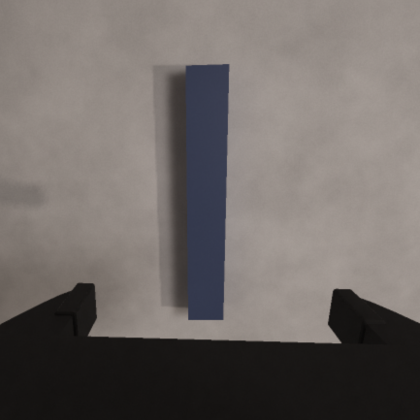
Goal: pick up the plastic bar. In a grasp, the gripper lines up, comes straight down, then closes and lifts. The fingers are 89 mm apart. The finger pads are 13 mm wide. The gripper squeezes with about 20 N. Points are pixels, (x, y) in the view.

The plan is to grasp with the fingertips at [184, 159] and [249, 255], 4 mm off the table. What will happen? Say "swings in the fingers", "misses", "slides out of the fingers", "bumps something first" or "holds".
bumps something first
